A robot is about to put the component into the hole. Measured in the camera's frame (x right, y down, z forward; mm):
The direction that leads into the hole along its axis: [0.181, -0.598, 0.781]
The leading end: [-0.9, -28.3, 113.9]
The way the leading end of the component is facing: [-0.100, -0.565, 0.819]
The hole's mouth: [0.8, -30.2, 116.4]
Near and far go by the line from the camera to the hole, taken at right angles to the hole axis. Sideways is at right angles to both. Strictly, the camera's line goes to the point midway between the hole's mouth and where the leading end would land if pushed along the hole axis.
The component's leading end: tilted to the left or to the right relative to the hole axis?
left
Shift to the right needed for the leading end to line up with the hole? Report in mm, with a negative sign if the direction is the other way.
+1
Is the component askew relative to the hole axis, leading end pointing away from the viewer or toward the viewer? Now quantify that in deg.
away, 9.1°
